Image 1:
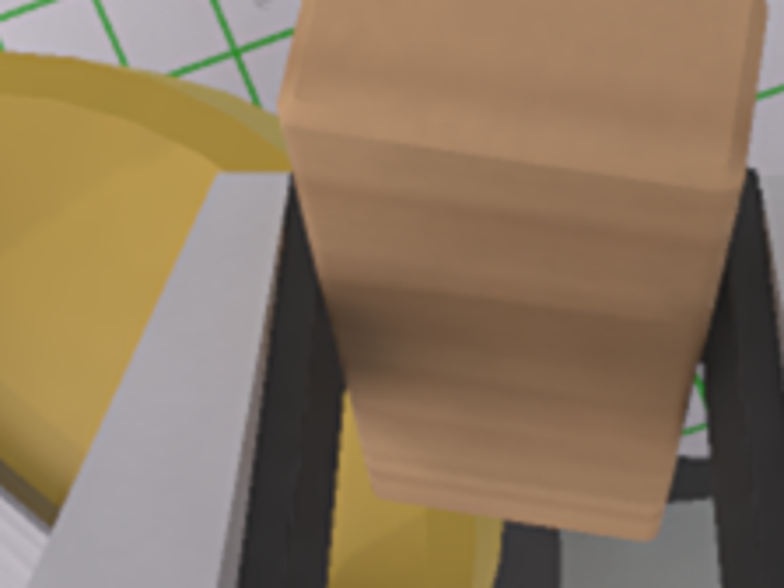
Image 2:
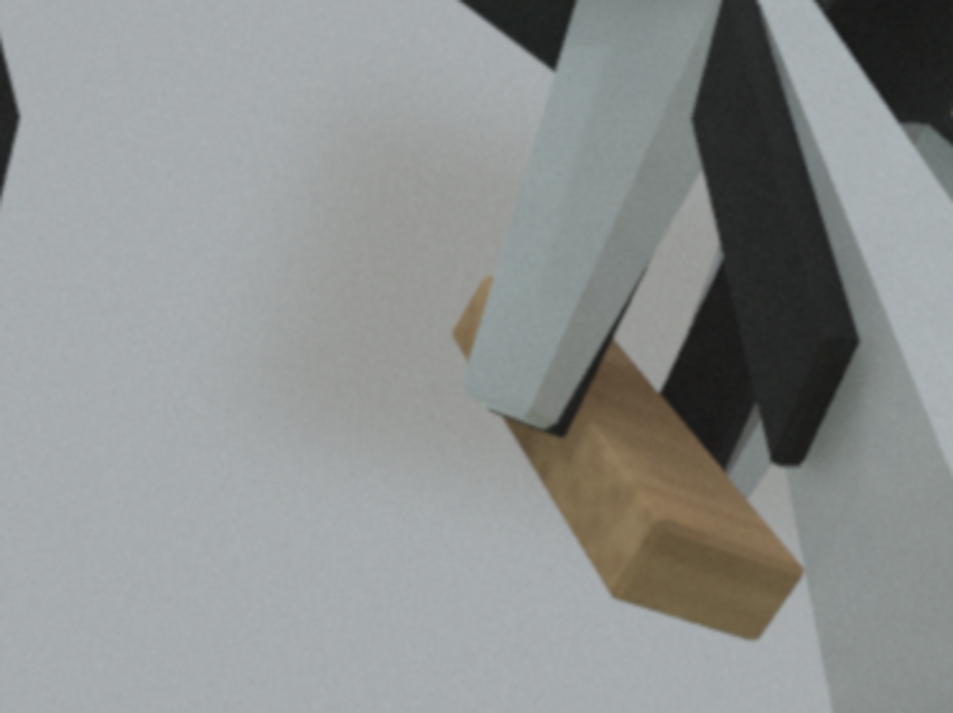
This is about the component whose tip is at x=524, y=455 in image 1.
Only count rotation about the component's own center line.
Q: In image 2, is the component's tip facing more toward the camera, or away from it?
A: Toward
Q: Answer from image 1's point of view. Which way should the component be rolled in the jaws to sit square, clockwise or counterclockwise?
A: Counterclockwise
